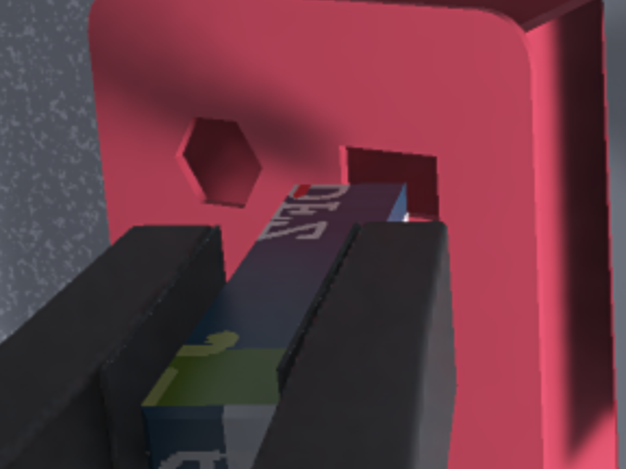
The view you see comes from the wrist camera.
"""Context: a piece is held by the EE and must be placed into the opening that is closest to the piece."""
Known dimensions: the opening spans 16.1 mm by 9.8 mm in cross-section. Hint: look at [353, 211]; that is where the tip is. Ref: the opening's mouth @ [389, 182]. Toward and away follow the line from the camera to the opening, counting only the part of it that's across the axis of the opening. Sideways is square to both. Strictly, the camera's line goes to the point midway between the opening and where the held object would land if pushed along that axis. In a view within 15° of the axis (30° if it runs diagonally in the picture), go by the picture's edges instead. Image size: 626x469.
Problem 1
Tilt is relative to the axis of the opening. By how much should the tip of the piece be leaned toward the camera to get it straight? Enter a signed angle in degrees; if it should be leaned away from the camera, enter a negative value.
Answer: 16°
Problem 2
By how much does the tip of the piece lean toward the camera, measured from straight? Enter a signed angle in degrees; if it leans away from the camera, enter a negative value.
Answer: -16°
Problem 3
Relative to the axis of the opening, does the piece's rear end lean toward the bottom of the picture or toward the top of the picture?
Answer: down
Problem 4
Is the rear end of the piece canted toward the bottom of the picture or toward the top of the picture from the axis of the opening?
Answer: down
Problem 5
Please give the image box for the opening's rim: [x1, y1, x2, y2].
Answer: [339, 145, 439, 220]
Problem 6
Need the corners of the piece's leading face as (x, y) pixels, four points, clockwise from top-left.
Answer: [303, 188], [400, 187], [403, 234], [307, 236]
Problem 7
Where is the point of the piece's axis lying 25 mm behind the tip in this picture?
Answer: [310, 290]
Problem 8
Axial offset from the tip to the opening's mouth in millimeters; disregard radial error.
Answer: 9.7 mm
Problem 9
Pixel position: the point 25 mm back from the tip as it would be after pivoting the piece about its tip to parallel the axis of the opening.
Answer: [241, 280]
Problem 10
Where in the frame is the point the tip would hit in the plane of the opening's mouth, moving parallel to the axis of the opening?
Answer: [389, 189]
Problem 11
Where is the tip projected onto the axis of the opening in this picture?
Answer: [352, 205]
